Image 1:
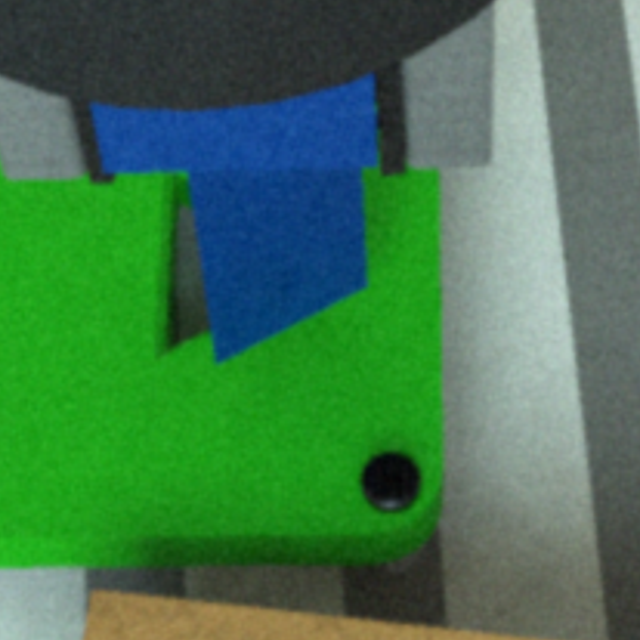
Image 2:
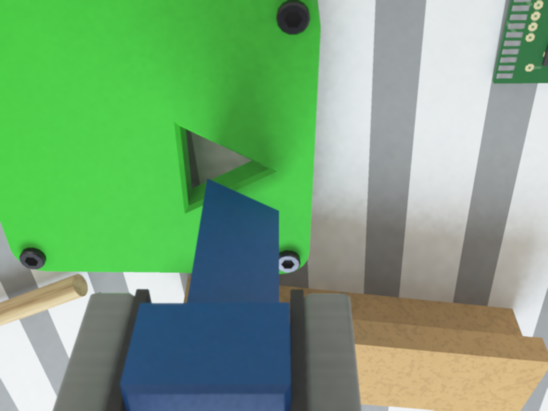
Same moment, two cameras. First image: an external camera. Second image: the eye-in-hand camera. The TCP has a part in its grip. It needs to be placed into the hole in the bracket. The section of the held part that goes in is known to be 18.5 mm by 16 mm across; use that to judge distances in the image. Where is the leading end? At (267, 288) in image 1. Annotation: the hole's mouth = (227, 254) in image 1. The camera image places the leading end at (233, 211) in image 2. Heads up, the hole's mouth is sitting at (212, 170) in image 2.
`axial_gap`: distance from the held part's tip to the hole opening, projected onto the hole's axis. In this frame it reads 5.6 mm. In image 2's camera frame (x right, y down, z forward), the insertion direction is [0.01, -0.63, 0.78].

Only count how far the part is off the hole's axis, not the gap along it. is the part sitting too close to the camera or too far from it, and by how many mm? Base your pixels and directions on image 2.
too far from the camera, 7 mm
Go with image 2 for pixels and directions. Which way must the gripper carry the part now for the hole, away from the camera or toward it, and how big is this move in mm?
Toward the camera, 7 mm.
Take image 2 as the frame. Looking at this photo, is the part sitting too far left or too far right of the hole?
It's sitting too far right.
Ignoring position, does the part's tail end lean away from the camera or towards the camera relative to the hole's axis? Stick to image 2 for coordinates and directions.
towards
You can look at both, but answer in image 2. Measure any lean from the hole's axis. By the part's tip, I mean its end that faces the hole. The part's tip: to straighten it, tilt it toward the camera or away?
Toward, by 2.0°.
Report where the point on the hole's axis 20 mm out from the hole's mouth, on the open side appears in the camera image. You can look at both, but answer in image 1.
(212, 158)
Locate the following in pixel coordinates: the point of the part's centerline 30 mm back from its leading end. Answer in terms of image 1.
(250, 129)
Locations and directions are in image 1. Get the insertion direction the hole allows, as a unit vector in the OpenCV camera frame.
[0.04, 0.53, 0.85]
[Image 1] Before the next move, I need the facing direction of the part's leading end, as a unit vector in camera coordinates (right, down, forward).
[0.03, 0.56, 0.83]
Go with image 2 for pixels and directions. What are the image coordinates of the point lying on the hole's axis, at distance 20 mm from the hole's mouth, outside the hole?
(203, 227)
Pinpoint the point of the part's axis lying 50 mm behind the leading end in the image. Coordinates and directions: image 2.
(215, 392)
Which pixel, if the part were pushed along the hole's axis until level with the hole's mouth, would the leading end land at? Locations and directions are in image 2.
(234, 196)
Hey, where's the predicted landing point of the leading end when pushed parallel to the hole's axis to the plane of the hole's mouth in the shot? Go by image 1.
(271, 313)
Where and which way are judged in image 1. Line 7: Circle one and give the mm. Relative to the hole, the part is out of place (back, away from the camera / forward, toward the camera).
Forward, toward the camera, 8 mm
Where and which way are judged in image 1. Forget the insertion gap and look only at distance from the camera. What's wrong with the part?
Too close to the camera.
